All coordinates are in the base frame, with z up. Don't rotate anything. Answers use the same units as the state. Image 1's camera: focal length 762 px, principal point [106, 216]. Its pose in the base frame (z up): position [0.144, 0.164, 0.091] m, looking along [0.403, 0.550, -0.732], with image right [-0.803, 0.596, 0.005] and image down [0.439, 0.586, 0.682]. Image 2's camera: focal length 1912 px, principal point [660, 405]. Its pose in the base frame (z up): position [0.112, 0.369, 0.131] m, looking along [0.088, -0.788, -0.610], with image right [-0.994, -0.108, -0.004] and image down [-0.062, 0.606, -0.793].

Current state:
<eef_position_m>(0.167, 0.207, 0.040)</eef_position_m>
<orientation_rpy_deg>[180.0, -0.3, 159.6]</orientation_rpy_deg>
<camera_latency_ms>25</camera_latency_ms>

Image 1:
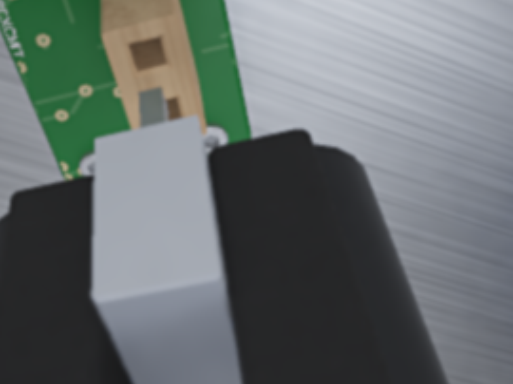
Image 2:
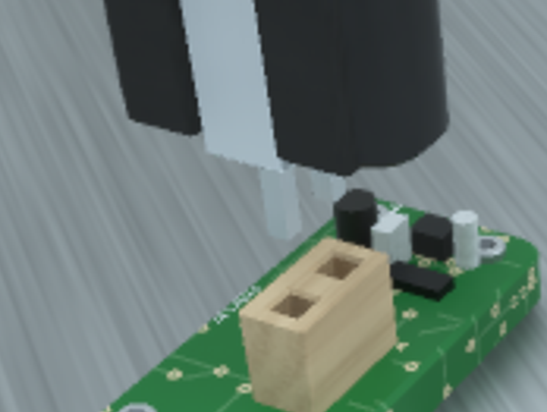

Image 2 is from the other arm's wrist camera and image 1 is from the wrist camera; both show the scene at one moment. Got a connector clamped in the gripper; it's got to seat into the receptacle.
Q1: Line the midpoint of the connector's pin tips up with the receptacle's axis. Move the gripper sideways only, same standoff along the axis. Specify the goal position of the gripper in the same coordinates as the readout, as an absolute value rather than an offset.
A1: (0.167, 0.207, 0.040)

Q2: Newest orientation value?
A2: [180.0, -0.3, 159.6]
